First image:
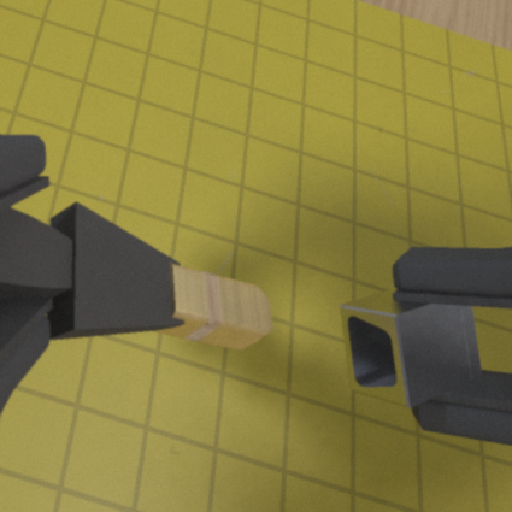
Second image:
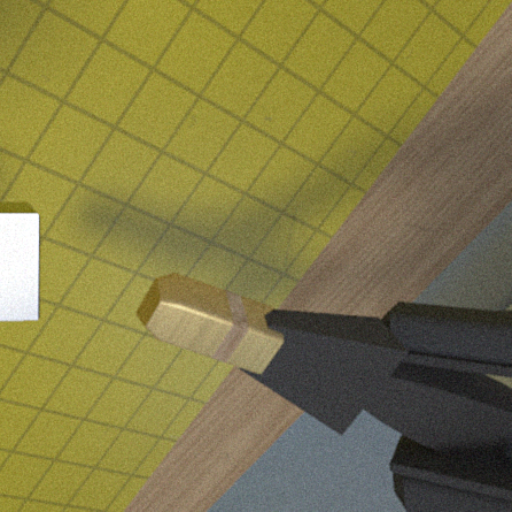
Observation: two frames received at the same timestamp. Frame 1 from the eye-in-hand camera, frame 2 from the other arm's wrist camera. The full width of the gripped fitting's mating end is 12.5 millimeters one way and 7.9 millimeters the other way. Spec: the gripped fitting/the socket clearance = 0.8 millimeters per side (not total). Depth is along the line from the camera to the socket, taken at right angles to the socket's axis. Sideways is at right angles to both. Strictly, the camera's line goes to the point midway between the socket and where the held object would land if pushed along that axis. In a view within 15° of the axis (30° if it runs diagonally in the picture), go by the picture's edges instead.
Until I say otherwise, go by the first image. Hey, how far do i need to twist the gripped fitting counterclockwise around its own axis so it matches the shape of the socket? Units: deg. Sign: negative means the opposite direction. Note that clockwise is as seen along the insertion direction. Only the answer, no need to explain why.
-21
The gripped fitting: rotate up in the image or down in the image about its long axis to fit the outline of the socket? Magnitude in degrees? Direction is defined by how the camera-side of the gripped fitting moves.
21° down
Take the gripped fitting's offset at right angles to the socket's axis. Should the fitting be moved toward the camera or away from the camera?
toward the camera
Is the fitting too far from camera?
Yes
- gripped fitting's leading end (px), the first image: [260, 316]
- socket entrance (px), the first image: [371, 354]
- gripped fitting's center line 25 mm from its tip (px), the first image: [156, 291]
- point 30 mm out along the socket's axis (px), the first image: [268, 391]
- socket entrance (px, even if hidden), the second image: [34, 257]
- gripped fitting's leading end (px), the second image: [149, 304]
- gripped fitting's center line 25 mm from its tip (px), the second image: [268, 344]
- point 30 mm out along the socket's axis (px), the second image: [204, 256]
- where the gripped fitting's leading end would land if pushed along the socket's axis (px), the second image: [29, 305]
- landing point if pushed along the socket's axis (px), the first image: [334, 295]
